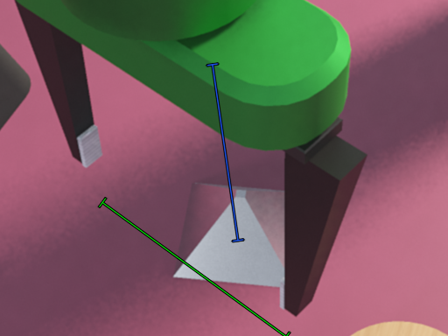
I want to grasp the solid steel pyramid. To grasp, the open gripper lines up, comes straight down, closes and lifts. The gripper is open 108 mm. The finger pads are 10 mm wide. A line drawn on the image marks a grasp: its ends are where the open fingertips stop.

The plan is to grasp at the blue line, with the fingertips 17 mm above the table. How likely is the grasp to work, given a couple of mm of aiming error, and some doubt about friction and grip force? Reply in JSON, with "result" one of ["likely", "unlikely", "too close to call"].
{"result": "unlikely"}
